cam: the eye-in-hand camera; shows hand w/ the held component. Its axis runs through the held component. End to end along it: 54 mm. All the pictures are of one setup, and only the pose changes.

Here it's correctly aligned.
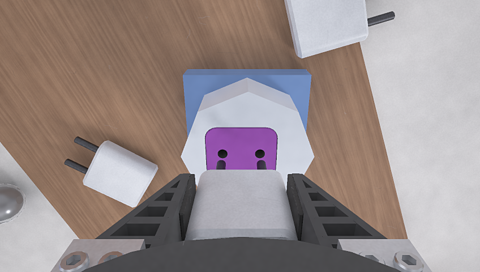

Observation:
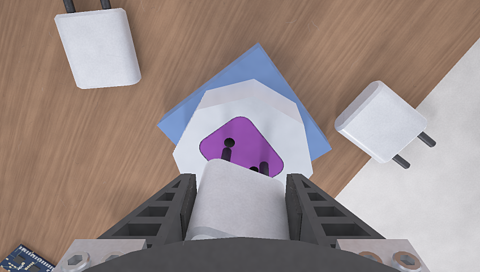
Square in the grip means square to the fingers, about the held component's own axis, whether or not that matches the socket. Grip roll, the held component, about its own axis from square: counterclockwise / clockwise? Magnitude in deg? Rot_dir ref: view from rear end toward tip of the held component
clockwise, 23°

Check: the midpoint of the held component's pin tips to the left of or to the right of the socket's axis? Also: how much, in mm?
right, 1.9 mm

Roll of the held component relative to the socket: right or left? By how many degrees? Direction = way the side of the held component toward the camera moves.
left, 30°

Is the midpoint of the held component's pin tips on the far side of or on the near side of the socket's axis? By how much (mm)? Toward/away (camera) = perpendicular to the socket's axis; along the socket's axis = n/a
near side, 0.1 mm

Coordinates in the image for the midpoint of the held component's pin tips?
[245, 157]

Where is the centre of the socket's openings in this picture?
[241, 157]

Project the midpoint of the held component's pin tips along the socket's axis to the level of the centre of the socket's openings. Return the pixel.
[245, 157]

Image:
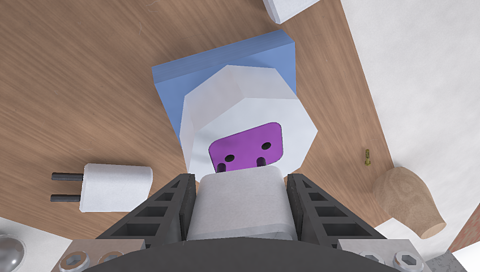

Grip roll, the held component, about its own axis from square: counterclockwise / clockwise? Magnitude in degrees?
counterclockwise, 10°

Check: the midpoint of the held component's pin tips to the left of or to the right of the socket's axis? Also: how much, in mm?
left, 5.2 mm

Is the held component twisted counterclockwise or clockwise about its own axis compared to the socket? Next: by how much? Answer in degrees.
clockwise, 2°

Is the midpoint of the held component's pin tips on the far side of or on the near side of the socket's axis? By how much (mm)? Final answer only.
far side, 0.2 mm

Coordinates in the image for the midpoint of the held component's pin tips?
[241, 163]

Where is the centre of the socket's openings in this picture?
[248, 152]

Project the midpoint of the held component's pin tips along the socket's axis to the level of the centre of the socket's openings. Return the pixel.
[238, 156]
